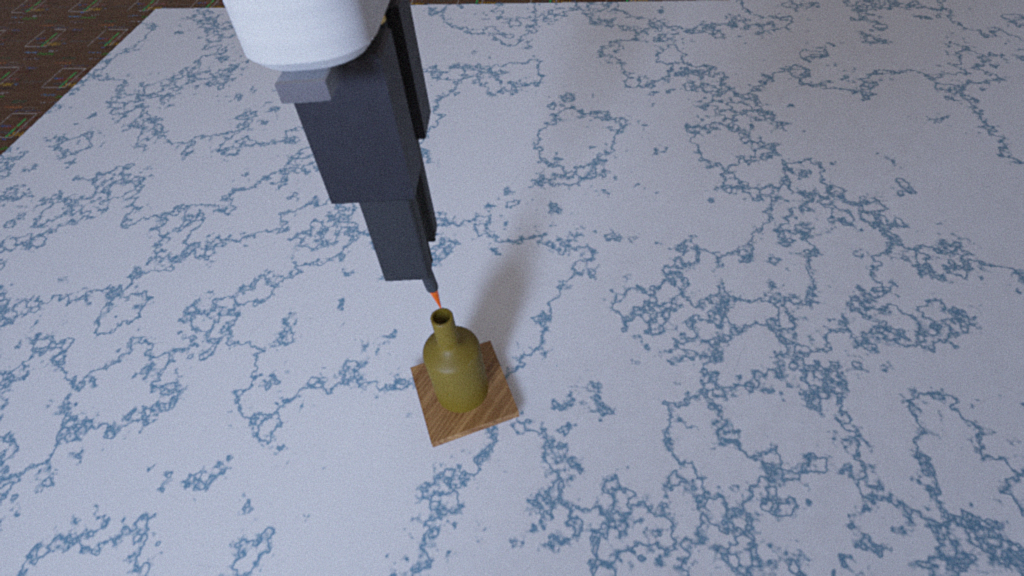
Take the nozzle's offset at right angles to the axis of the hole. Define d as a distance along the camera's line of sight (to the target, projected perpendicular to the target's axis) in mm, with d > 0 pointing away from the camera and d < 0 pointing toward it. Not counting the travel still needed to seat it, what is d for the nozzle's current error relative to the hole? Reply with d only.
1
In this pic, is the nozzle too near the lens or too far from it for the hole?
Too far
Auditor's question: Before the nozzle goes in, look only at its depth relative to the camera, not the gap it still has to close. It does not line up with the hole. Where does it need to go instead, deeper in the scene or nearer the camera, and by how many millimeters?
Nearer the camera, 1 mm
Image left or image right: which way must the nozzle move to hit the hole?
Image left
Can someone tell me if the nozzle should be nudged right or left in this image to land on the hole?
It should be nudged left.
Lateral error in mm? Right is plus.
1 mm
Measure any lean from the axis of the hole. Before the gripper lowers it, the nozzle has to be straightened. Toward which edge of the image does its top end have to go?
Right
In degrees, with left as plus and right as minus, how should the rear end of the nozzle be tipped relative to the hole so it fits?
-3°
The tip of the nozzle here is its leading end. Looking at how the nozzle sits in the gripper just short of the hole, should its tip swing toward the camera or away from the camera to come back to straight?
Its tip should swing 11° toward the camera.
